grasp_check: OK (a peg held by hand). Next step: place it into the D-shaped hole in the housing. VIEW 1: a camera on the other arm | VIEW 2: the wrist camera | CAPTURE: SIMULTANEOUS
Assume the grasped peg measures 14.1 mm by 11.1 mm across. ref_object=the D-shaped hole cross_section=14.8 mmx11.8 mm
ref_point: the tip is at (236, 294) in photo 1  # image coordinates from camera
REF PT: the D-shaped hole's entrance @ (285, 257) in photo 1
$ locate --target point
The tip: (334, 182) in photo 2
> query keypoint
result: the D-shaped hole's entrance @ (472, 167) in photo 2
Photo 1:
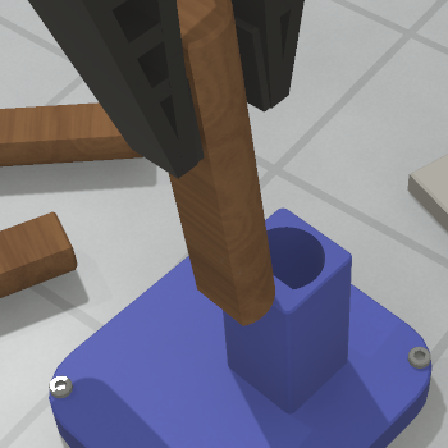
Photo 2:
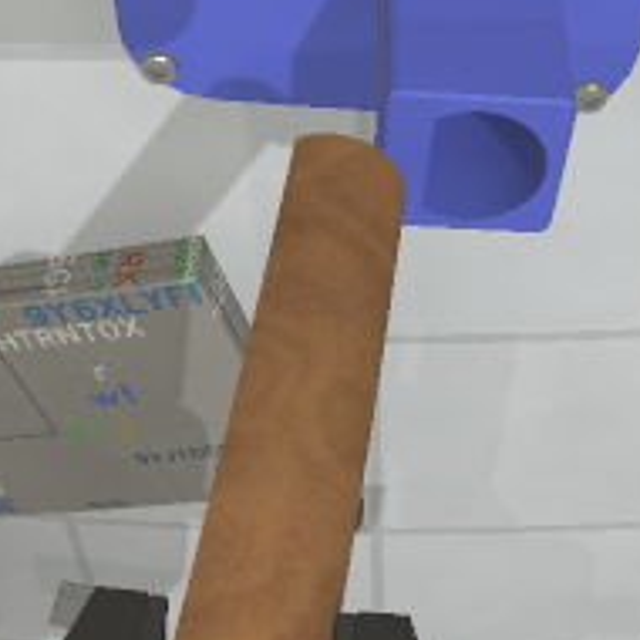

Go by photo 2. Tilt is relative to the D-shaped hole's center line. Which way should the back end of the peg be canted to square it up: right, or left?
It should be canted right.
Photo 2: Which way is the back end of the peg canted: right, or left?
It's canted left.
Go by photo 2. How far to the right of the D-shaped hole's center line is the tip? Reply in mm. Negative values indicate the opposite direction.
-13.4
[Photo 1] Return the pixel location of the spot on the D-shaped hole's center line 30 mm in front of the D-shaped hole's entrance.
(282, 147)
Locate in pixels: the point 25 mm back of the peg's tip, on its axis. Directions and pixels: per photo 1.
(219, 213)
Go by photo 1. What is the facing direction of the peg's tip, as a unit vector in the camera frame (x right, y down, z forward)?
[0.08, 0.58, 0.81]
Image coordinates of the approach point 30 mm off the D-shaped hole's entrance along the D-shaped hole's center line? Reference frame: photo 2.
(481, 417)
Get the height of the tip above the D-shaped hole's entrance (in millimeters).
2.6 mm
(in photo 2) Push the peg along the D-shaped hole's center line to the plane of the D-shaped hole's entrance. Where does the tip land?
(335, 163)
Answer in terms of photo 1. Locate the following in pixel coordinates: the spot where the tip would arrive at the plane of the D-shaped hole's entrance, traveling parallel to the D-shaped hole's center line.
(236, 303)
